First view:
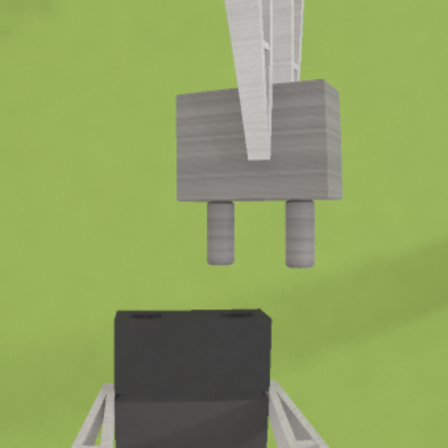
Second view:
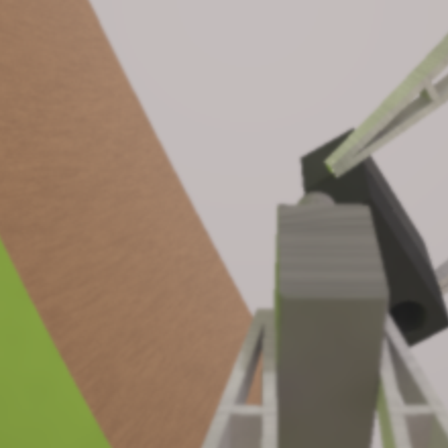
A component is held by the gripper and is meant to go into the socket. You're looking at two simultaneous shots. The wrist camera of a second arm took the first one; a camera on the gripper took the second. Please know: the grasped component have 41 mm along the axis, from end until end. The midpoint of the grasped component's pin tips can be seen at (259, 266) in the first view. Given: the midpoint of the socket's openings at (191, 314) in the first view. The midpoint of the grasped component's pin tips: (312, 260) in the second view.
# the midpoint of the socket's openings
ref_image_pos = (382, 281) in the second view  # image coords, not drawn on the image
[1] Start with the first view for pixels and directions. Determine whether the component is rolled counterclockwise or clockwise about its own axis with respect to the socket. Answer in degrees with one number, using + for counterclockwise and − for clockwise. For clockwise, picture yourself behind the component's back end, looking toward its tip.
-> -32.8

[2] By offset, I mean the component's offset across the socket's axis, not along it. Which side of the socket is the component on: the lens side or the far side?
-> the far side

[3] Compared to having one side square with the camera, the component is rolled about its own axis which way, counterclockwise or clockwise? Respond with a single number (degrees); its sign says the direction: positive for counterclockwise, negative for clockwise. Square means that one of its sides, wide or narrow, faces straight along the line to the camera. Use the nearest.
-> -21.7
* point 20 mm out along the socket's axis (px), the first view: (191, 223)
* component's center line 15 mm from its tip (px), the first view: (259, 201)
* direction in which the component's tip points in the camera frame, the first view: [0.00, 1.00, -0.06]
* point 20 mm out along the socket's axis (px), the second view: (396, 342)
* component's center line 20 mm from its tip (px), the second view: (318, 325)
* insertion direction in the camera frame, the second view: [0.02, -0.22, 0.98]
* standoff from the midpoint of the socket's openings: 10.1 mm
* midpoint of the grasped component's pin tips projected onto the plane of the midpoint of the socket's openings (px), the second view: (309, 233)
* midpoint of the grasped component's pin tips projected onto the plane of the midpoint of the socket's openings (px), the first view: (258, 308)

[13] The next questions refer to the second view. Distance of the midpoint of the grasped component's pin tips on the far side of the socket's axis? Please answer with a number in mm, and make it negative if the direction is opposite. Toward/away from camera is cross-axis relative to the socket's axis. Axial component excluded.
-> -12.8
